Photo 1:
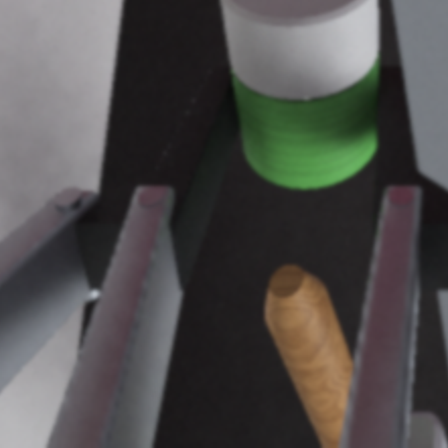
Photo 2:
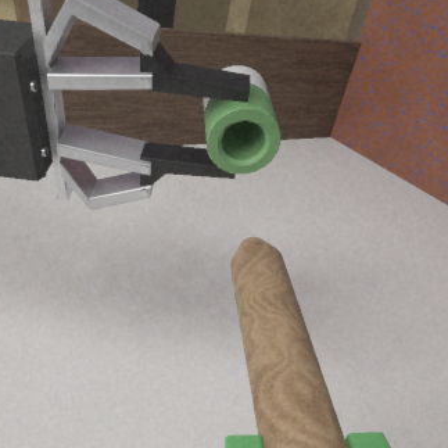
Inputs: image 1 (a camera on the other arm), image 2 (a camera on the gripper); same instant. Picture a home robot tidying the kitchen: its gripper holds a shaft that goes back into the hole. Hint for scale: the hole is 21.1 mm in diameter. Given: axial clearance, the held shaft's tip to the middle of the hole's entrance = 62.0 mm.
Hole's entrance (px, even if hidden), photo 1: [312, 134]
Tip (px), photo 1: [286, 281]
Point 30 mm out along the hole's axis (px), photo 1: [318, 210]
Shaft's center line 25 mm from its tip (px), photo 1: [305, 327]
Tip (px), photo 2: [252, 248]
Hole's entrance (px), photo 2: [243, 143]
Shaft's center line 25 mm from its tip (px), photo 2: [261, 285]
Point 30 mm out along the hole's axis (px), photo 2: [250, 178]
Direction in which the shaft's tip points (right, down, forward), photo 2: [-0.01, -0.58, 0.82]
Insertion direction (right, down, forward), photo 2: [0.00, -0.71, 0.71]
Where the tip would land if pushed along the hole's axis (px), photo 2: [238, 163]
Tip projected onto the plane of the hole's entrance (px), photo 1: [268, 135]
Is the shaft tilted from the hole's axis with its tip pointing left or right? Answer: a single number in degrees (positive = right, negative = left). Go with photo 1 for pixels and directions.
-10
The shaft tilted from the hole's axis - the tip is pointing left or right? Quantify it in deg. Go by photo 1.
10° left
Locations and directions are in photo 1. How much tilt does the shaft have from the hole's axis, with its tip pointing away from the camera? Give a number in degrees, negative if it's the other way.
2
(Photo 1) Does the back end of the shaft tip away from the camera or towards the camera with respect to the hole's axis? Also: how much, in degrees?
2° towards
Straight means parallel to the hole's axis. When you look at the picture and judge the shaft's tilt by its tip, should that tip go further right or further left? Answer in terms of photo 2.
The tip should go further right.
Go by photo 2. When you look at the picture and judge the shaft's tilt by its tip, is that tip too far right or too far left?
The tip is too far left.
